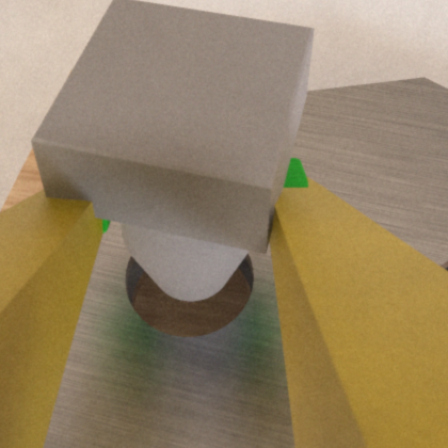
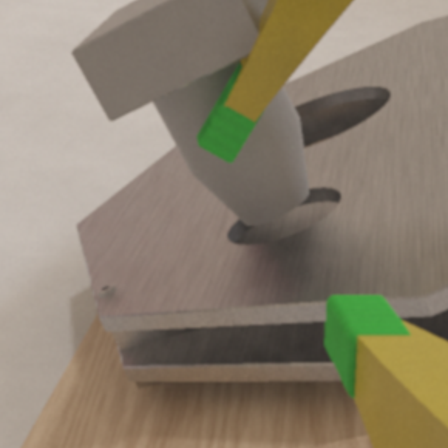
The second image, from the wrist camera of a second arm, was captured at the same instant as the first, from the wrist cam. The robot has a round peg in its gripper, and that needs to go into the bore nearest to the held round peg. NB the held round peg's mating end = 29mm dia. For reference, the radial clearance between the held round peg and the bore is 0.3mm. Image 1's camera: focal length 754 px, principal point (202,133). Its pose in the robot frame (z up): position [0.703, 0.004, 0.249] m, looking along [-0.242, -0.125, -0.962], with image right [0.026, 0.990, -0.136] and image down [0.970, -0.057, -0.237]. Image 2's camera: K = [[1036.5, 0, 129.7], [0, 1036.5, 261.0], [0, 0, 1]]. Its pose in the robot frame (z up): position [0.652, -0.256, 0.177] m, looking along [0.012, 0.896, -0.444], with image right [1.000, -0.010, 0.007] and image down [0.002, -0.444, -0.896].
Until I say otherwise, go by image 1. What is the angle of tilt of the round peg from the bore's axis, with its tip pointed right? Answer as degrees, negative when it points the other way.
-1
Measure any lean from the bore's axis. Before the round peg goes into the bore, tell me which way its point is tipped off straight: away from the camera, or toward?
Toward
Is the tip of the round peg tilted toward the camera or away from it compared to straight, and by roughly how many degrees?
Toward the camera, 6°
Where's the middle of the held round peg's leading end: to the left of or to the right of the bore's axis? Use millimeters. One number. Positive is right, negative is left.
1
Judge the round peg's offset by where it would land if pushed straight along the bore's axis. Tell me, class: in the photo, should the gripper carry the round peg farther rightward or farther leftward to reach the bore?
It should carry it farther leftward.
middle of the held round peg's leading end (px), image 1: (191,267)
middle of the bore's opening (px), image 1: (189,275)
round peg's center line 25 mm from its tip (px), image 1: (188,199)
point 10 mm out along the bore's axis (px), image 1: (187,254)
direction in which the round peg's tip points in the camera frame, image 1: [0.02, 0.68, 0.73]
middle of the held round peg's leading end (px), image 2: (276,206)
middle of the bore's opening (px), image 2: (283,215)
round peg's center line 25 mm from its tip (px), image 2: (230,118)
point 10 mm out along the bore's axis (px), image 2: (269,179)
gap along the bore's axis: 3 mm
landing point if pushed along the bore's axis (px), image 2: (280,215)
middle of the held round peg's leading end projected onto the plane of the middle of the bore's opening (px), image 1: (192,272)
